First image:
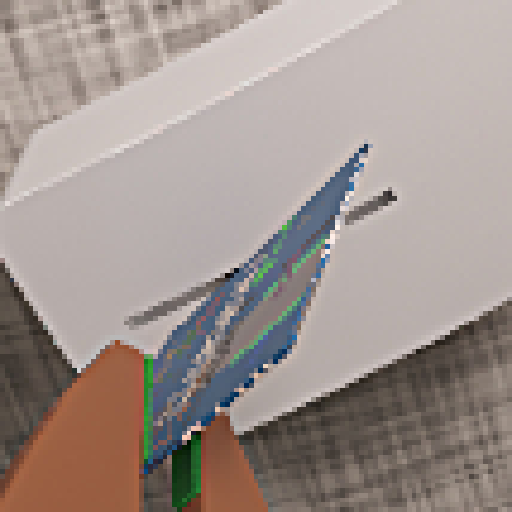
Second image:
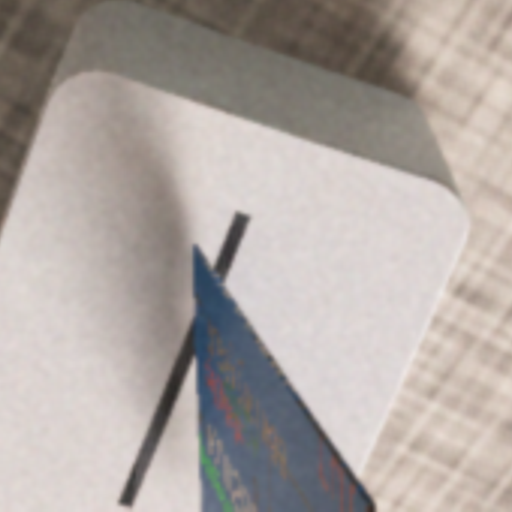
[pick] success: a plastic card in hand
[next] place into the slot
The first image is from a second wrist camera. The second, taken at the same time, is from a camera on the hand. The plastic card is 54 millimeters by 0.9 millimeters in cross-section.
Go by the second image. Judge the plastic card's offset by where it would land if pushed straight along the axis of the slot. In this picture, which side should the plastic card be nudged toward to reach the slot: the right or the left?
It should be nudged toward the left.
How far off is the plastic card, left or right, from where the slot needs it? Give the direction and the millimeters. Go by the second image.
3.0 mm right
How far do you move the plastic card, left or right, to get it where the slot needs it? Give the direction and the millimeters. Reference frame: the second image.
3.0 mm left
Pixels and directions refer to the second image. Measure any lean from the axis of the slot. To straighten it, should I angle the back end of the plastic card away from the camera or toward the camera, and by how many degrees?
Away from the camera, 6 degrees
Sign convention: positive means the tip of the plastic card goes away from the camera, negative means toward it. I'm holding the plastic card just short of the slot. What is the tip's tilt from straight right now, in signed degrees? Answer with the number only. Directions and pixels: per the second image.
6
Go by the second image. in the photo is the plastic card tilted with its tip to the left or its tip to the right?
left
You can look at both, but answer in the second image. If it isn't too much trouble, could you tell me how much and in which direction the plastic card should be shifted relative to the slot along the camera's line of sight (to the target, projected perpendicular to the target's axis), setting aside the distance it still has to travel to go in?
5.1 mm toward the camera
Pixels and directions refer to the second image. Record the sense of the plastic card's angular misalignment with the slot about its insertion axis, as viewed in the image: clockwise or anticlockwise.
anticlockwise
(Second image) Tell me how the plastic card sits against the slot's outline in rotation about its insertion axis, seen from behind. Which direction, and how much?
Counterclockwise, 20 degrees
